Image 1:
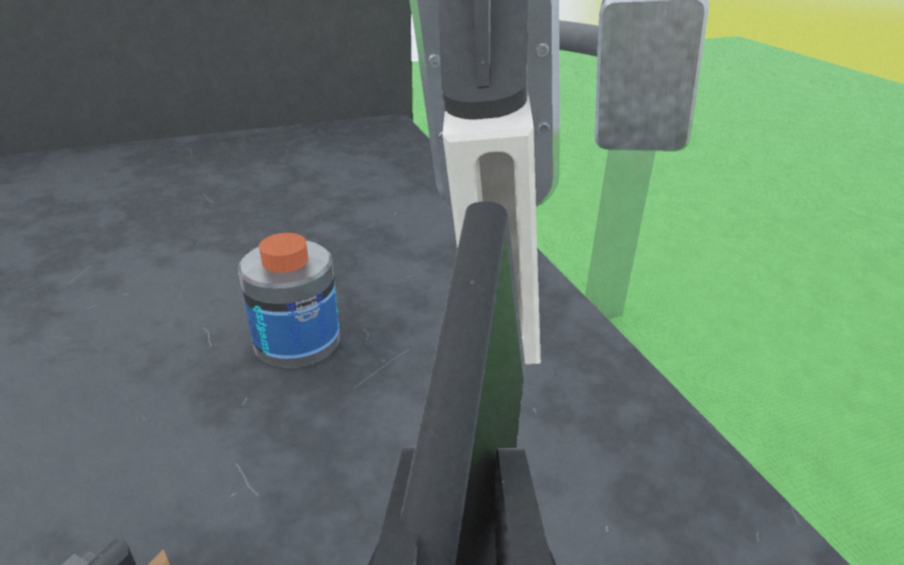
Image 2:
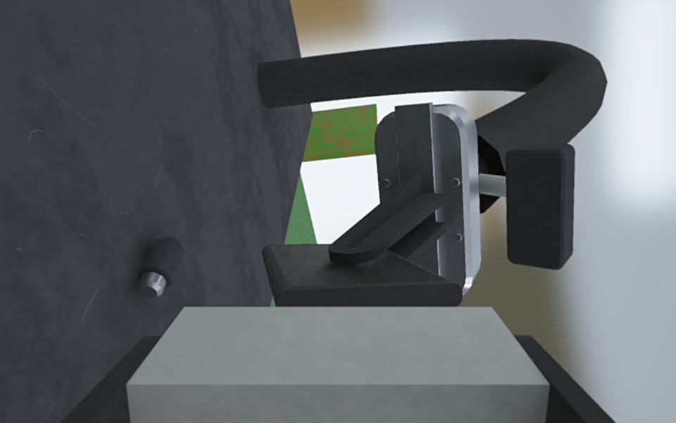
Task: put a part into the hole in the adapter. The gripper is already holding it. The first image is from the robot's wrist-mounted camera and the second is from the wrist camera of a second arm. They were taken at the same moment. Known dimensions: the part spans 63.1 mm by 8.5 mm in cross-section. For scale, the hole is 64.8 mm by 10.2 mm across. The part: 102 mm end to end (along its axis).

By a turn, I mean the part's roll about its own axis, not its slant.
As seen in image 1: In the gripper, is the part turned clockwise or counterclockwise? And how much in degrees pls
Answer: Counterclockwise, 8 degrees
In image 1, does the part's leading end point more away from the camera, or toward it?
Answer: Away
